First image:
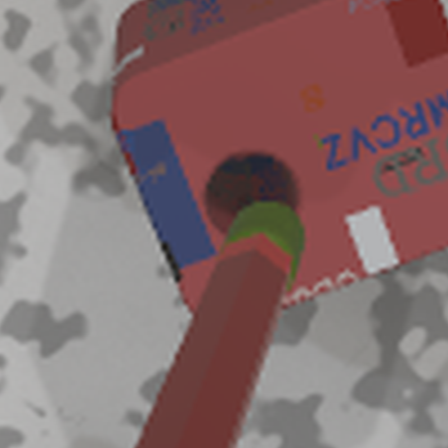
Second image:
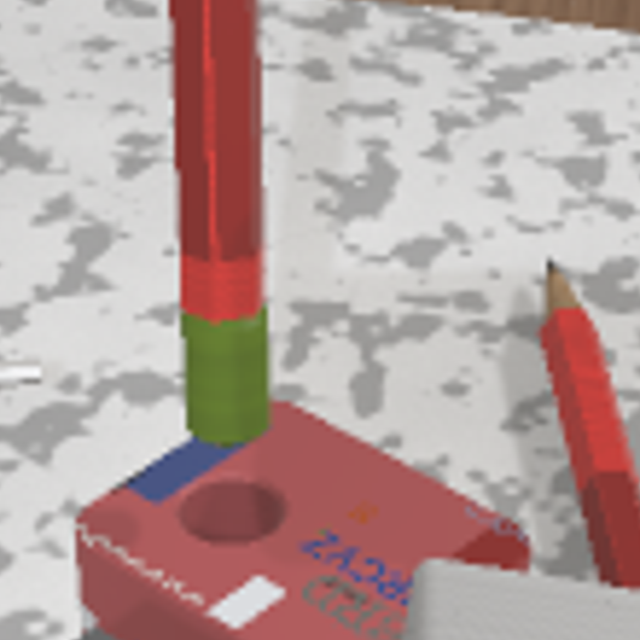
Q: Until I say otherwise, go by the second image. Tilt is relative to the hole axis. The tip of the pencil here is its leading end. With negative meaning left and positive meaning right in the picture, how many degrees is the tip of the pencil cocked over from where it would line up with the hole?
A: 2°

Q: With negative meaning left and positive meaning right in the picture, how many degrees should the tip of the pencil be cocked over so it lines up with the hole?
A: -2°

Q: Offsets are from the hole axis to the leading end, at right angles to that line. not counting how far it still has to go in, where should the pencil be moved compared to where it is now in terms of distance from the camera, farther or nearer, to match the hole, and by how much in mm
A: farther, 2 mm

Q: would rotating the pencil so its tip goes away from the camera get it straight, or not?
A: yes

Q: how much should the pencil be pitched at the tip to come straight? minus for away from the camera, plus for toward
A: -8°
